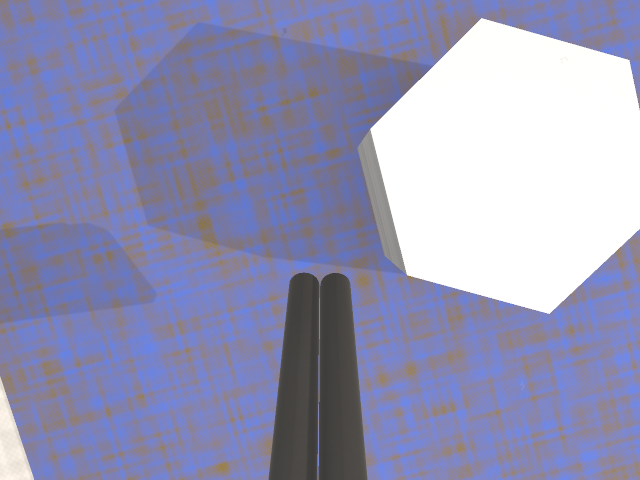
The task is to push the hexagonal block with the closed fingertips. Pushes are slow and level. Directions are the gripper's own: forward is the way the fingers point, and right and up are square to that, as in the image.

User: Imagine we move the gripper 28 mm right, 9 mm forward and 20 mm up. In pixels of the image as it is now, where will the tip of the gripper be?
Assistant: (442, 218)

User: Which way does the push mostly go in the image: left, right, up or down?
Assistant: right

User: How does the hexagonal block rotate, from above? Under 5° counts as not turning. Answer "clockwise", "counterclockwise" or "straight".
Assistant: straight

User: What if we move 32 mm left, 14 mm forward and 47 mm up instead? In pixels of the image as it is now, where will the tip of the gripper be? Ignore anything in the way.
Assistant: (173, 91)

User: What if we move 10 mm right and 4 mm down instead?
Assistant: (359, 324)

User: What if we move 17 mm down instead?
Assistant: (319, 364)

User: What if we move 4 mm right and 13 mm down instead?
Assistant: (336, 351)

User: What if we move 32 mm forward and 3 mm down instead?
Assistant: (320, 250)

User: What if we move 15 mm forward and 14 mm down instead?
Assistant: (319, 320)
